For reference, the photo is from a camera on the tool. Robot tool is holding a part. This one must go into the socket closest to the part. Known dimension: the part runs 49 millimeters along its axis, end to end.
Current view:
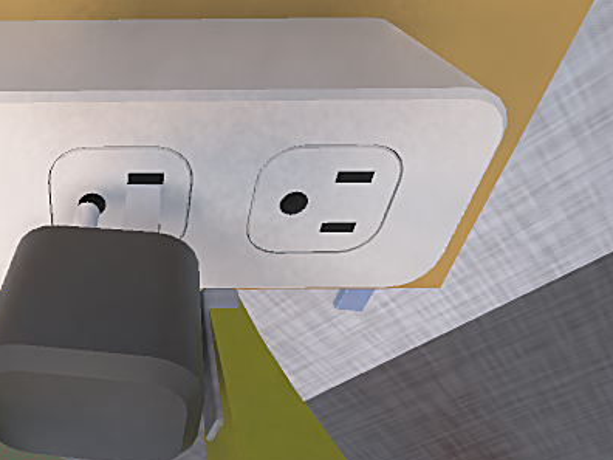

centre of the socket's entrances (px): (119, 204)
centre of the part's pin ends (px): (117, 212)
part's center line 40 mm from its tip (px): (91, 369)
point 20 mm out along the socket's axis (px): (123, 266)
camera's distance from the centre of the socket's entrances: 11.3 cm
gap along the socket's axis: 5 mm
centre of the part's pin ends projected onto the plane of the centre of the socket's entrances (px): (116, 199)
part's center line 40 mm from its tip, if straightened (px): (125, 371)

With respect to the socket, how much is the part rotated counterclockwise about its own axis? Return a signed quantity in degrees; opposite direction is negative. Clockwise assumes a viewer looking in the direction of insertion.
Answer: -0.5

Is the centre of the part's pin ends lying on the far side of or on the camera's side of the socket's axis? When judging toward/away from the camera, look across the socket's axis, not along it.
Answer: camera's side

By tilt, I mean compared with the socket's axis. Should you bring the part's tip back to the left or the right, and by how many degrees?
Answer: The left, 6.9°

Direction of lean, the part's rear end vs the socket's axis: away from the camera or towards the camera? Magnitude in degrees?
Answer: towards, 0.6°

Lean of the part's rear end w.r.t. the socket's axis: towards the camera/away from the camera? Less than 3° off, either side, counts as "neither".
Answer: neither
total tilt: 6.9°
